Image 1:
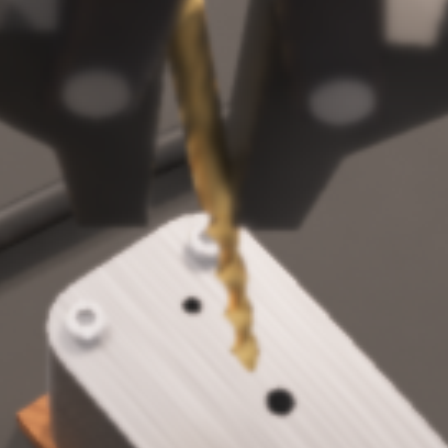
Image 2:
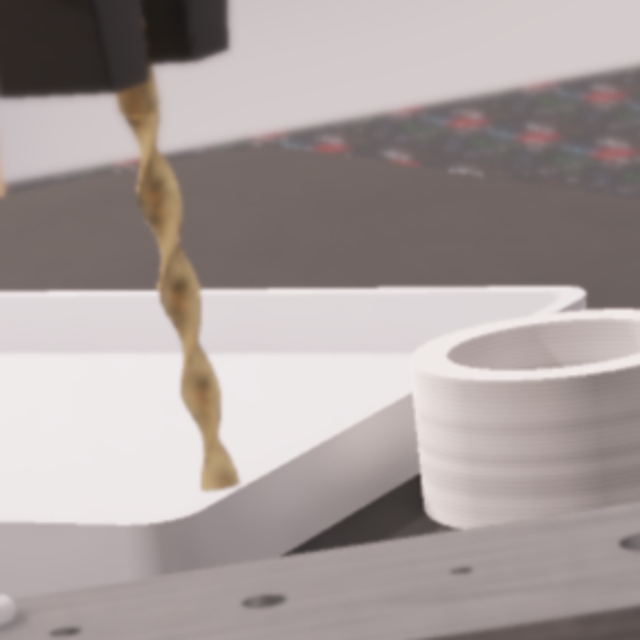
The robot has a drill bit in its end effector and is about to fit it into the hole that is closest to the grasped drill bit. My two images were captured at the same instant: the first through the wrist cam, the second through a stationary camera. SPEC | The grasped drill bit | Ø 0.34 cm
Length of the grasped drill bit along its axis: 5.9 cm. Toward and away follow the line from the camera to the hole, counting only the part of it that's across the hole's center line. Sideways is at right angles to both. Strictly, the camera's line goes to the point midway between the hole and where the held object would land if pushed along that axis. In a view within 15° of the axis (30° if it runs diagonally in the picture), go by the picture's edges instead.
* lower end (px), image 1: (246, 361)
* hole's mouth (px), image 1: (280, 402)
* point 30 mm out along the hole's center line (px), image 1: (328, 273)
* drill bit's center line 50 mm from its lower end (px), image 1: (195, 83)
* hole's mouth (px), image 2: (264, 601)
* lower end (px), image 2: (220, 487)
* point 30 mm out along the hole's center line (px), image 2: (224, 245)
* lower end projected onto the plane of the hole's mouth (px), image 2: (236, 622)
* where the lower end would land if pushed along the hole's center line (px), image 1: (233, 404)
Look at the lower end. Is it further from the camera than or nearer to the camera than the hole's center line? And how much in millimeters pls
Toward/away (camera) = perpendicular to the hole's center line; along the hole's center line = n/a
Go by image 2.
nearer, 5 mm
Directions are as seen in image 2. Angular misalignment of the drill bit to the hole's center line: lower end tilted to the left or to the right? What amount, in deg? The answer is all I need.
right, 5 deg
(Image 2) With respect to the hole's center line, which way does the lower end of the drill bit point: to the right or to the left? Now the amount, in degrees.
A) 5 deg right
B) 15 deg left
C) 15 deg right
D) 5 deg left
A
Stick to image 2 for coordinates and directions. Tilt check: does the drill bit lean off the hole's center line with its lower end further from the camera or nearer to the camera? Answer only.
further
